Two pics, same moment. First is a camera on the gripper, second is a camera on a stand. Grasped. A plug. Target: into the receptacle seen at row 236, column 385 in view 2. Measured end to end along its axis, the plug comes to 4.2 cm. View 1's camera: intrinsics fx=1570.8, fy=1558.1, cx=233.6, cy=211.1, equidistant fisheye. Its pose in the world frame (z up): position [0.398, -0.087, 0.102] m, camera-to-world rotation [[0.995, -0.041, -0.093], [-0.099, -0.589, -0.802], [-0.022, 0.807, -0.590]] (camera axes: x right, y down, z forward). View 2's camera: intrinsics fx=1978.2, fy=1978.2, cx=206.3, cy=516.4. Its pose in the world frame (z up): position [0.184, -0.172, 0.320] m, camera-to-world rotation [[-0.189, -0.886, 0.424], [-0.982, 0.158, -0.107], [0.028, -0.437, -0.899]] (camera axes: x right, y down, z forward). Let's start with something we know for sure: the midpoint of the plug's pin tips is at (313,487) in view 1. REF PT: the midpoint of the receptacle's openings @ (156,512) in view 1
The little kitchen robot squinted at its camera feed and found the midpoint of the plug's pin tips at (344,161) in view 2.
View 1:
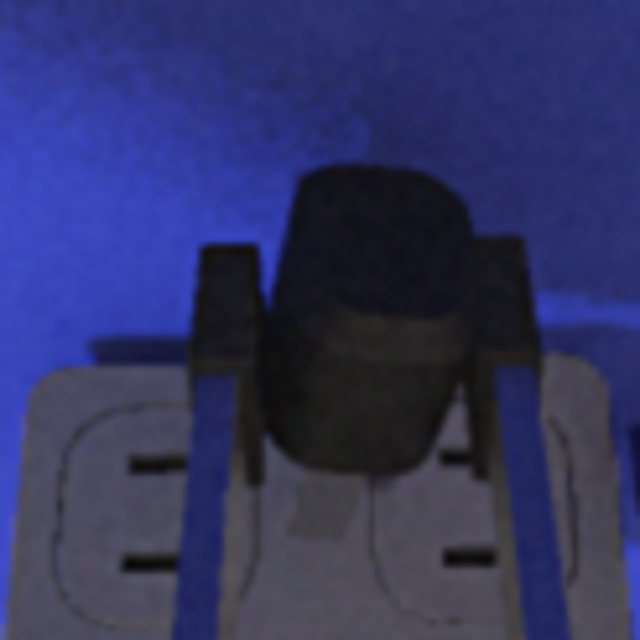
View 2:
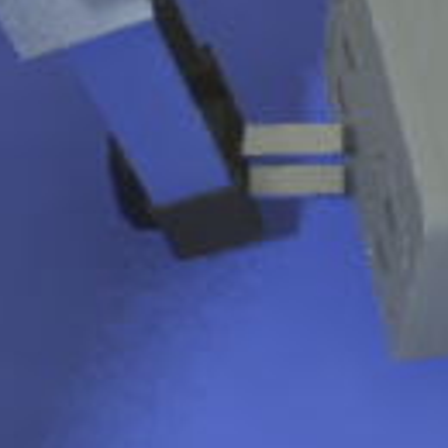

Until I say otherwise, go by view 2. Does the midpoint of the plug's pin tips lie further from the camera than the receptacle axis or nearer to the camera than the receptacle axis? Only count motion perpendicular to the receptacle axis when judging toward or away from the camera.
further

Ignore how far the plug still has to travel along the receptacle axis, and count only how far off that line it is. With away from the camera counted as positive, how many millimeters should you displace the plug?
-10.9 mm

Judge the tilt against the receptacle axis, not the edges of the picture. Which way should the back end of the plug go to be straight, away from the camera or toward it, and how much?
Toward the camera, 13 degrees.

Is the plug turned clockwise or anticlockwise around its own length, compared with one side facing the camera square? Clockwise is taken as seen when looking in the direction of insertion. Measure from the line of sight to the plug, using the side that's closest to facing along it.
anticlockwise

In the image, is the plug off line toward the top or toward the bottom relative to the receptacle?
Toward the top

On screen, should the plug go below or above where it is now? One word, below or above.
below
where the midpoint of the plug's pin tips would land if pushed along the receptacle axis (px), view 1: (314,501)
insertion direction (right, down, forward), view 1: [0.08, 0.59, 0.80]
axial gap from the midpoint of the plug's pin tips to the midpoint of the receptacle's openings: 0.0038 m
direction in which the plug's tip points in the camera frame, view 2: [0.99, -0.01, -0.10]
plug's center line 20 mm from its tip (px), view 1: (347,381)
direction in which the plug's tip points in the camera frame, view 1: [-0.13, 0.68, 0.72]
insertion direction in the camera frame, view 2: [0.98, -0.14, 0.10]
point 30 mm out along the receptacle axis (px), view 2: (220,258)
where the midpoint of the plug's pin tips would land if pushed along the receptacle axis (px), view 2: (364,158)
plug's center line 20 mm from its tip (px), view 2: (234,163)
